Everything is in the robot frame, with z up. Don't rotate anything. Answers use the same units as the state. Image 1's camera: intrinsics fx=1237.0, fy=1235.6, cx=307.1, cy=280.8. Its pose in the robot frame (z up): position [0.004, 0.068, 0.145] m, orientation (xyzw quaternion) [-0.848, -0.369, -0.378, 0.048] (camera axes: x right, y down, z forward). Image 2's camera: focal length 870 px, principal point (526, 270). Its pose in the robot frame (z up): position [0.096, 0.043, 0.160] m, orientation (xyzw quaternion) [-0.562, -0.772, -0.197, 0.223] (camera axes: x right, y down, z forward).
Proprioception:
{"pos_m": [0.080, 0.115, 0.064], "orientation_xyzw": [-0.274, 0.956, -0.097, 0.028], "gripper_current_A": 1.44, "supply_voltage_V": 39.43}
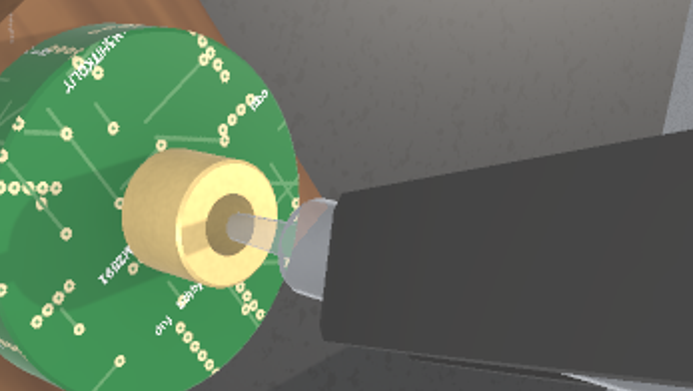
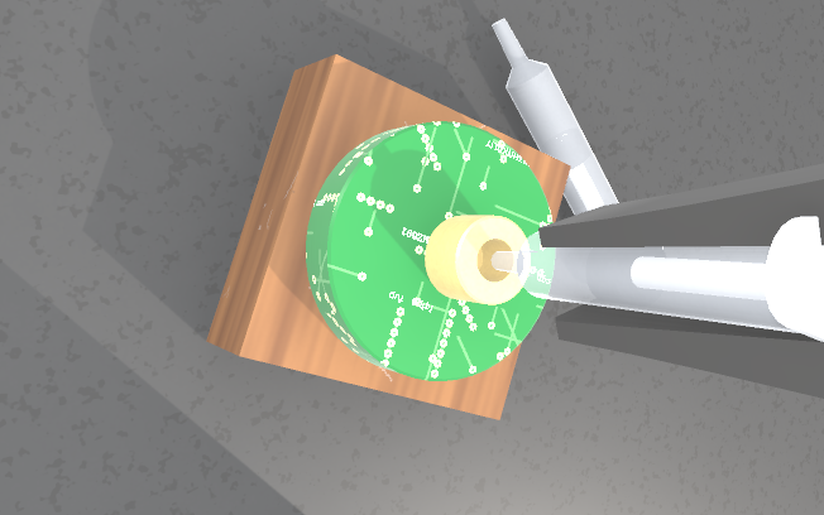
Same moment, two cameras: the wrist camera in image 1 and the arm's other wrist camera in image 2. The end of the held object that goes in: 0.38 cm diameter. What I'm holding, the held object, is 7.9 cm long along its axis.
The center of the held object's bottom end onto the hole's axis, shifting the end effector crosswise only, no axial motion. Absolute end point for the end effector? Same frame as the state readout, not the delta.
[0.080, 0.115, 0.064]
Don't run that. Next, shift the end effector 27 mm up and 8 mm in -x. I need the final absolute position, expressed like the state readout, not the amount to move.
[0.072, 0.115, 0.091]
